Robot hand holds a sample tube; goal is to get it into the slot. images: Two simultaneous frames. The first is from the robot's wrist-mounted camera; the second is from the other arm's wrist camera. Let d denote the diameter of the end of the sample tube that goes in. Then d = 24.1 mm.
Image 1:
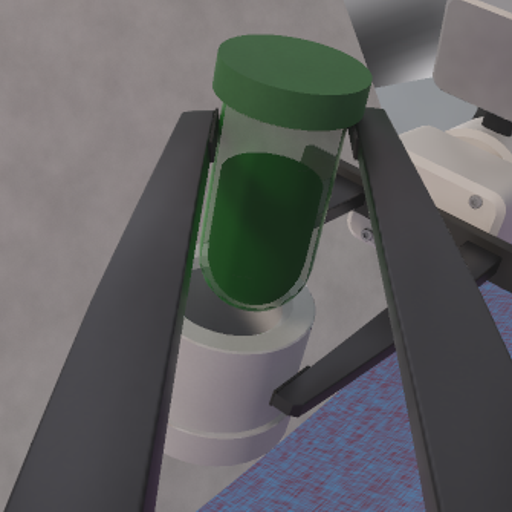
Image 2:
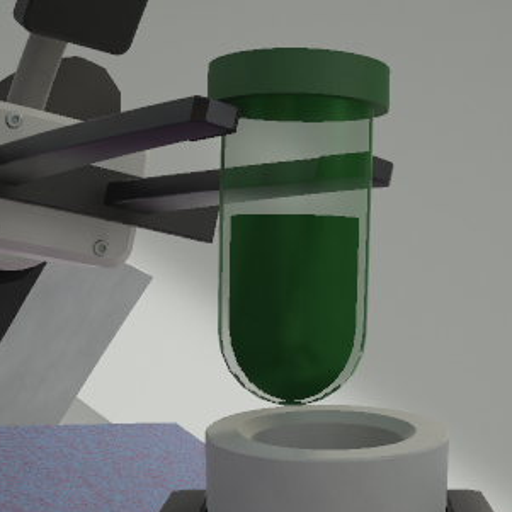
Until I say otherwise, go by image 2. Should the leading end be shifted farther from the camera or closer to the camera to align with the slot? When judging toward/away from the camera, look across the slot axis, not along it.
Closer
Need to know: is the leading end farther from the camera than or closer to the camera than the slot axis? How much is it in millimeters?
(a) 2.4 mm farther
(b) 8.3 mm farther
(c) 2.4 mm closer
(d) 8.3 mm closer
a
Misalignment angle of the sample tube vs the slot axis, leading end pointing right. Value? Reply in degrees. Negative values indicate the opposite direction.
-1.1
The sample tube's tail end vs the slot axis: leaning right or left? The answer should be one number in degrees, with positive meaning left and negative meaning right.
-1.1
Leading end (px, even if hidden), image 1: (247, 298)
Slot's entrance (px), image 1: (229, 293)
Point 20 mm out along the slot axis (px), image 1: (246, 219)
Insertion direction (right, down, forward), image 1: [-0.21, 0.90, 0.38]
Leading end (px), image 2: (290, 403)
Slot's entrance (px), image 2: (327, 427)
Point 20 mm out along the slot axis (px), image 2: (328, 304)
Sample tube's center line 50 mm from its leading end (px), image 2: (298, 96)
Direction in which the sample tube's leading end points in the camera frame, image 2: [-0.03, 0.97, 0.24]
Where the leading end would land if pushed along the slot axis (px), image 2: (290, 424)
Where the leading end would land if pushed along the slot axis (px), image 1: (244, 310)
